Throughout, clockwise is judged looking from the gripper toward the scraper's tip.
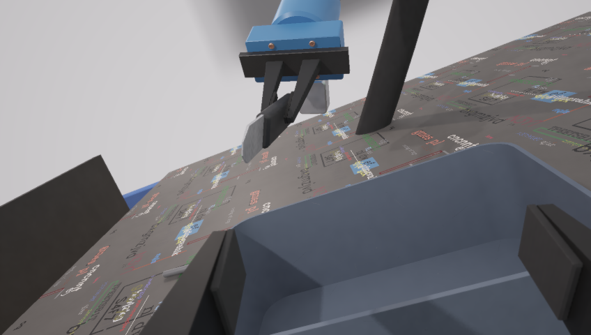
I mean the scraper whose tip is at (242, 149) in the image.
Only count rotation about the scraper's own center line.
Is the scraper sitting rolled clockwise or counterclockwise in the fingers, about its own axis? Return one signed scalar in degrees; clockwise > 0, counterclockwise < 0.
-8
